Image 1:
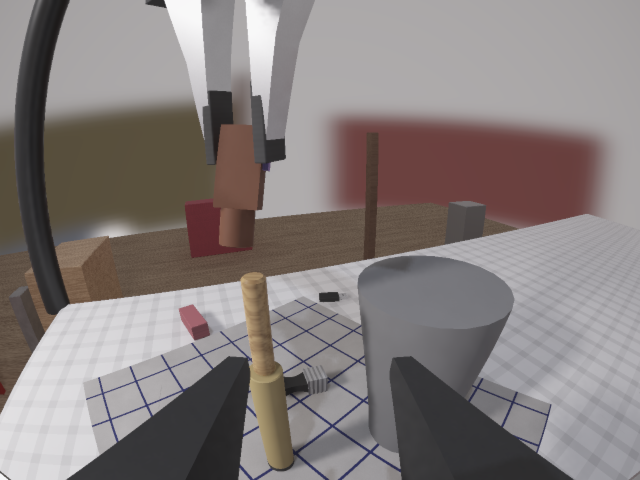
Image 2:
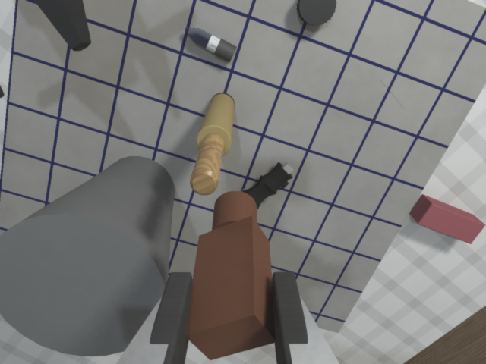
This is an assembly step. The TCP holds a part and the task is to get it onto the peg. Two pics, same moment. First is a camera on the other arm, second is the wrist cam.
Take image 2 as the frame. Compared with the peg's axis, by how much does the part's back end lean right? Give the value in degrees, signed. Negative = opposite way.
1

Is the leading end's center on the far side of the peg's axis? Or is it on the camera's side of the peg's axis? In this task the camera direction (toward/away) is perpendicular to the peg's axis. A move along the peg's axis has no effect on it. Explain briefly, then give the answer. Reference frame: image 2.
Image 2: leading end at [235, 207], peg at [203, 183]
Image 1: leading end at [236, 244], peg at [253, 276]
Let g be the gap along the axis, d the offset away from image 2's camera, and s the offset to the right in image 2
s ≈ 13.8 mm
In image 2 it looks 6.1 mm out along the axis: 0.42 g + 0.9 d - 0.1 s = 6.1
In image 1 it looks 15.4 mm out along the axis: 0.91 g + 0.26 d + 0.31 s = 15.4
Solving: g = 11.4 mm, d = 3.0 mm
=> Far side

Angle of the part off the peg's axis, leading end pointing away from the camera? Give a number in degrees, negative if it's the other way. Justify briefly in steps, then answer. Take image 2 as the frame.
Leading end at [235, 207]
50 mm back along its center line: [231, 321]
If it were straight, that would be at [232, 294]
The difference has a component of 29.6 px away from the camera
At about 2.87 px/mm, that's 29.6 / 2.87 = 10.3 mm
Its back end leans asin(10.3 / 50) = 12° that way, so its leading end points towards the camera
=> -12

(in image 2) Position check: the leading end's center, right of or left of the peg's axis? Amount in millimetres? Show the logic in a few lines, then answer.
Leading end at [235, 207], peg at [203, 183]
Gap along the axis ≈ 11.3 mm
Pushed straight on, it lands at [235, 194]
Its miss has a component of 33.4 px right
Scale that way ≈ 2.42 px/mm
Offset = 33.4 / 2.42 = 13.8 mm
=> 13.8 mm right
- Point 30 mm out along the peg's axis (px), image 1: [247, 210]
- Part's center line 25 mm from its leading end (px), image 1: [239, 191]
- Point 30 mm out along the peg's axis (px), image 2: [195, 220]
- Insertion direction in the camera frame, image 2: [0.00, -0.40, 0.92]
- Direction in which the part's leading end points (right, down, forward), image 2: [0.01, -0.58, 0.81]
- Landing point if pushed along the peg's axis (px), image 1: [238, 267]
